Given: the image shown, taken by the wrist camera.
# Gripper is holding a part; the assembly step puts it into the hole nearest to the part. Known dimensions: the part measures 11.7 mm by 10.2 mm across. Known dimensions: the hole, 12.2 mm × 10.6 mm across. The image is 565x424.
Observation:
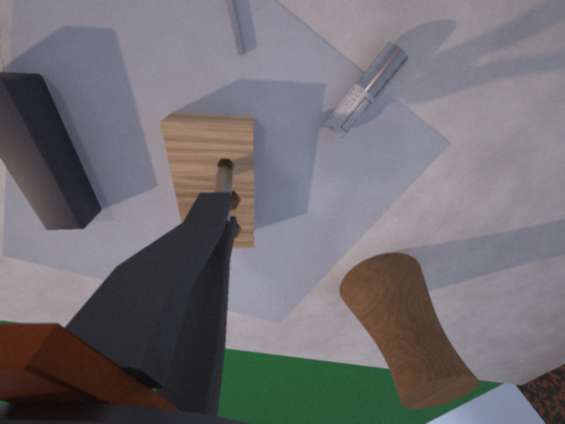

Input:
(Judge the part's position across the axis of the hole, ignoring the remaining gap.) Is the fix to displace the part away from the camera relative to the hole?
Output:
No

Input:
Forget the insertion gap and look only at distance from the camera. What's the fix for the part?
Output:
Move it toward the camera.

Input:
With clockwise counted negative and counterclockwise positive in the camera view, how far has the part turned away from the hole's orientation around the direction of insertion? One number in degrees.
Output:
+7°

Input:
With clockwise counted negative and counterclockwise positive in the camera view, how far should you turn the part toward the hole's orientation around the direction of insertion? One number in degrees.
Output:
-7°

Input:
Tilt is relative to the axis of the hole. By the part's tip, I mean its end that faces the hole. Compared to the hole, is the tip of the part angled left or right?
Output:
Left.

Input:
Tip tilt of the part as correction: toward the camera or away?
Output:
As correction, the tip should be tilted 5° away from the camera.

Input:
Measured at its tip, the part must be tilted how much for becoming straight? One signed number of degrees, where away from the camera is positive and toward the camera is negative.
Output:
+5°
